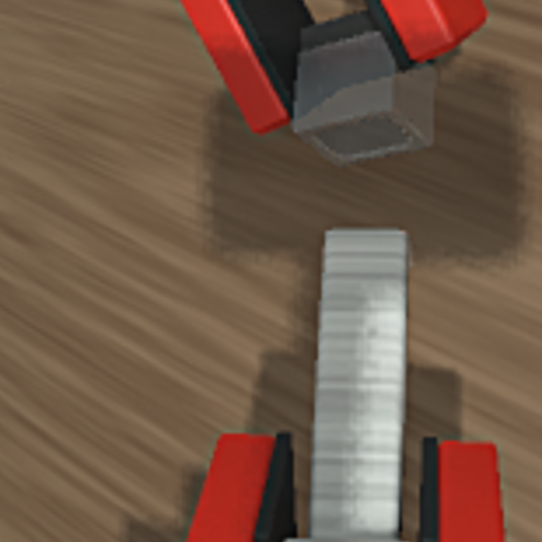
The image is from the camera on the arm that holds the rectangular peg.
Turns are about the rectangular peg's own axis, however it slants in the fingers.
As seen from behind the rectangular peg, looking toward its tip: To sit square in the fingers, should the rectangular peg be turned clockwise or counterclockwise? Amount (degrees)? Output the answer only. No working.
Clockwise, 3°
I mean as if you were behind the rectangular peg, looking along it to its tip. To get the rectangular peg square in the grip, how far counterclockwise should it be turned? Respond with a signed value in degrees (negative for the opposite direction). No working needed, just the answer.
-3
